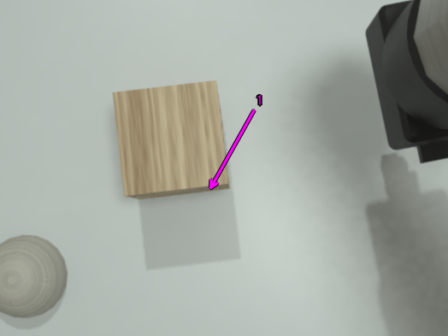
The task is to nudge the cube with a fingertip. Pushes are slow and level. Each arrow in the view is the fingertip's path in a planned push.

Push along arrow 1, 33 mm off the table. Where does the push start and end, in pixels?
From (253, 110) to (210, 187)

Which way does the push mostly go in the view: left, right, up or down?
down

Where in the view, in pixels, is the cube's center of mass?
(175, 144)

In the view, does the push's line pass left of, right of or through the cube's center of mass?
Right of it

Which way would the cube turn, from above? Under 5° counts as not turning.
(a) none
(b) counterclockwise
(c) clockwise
c
